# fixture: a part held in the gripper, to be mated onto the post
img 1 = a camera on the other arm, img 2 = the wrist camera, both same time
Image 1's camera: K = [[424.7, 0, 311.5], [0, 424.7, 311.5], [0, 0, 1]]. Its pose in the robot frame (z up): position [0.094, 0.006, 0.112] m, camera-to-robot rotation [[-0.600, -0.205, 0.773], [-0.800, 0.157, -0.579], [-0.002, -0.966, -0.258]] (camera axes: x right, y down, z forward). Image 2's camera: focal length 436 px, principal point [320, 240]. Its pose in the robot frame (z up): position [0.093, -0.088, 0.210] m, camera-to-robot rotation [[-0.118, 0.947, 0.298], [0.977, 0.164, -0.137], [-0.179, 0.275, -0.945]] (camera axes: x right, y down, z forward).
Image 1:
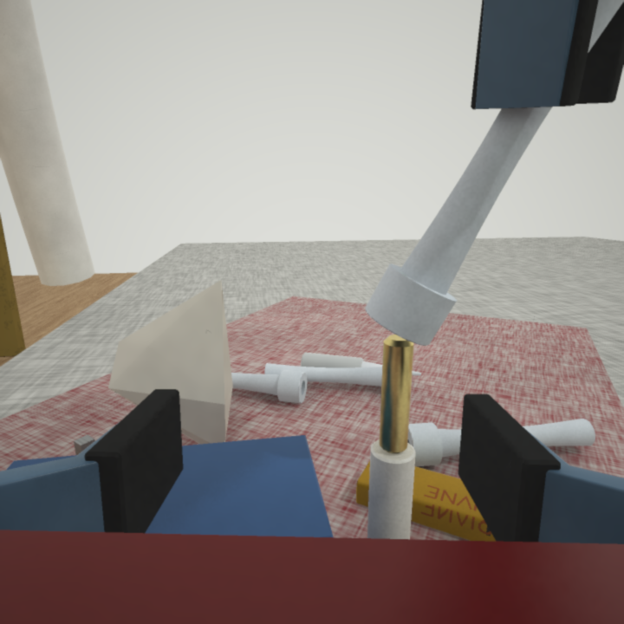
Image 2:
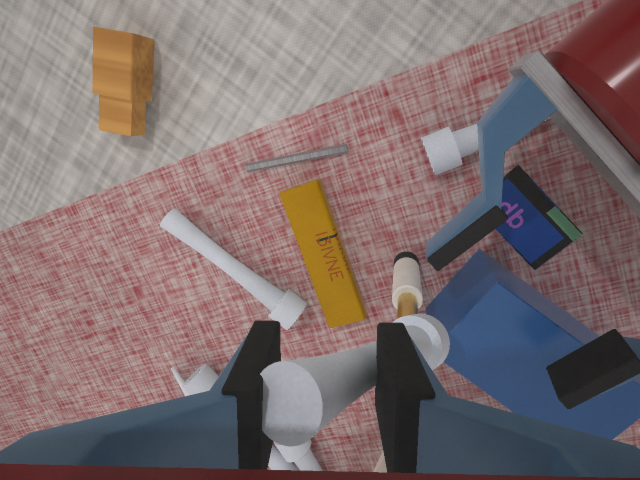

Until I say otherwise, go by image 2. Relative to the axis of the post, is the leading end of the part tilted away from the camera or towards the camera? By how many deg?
23 degrees away
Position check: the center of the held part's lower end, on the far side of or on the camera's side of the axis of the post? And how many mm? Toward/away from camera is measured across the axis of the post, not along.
1.5 mm to the camera's side
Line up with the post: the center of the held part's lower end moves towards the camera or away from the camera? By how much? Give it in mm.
1.5 mm away
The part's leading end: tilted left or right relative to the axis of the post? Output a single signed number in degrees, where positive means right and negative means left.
15
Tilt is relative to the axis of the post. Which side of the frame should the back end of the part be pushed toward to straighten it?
Right
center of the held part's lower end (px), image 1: [396, 325]
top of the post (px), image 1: [398, 337]
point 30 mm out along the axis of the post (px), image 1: [405, 217]
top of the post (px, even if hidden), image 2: [408, 339]
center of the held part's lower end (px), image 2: [421, 341]
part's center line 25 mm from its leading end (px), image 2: [399, 351]
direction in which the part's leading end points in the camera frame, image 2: [0.45, 0.10, 0.89]
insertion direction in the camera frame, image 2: [0.18, -0.27, 0.94]
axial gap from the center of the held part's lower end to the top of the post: 4.4 mm
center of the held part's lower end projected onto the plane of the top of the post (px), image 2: [421, 334]
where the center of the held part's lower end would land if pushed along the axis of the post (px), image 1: [395, 342]
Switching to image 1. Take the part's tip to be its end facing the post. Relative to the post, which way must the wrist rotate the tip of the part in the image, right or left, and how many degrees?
Right, 27 degrees
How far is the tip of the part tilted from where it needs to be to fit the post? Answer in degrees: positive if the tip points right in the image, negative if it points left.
-27°
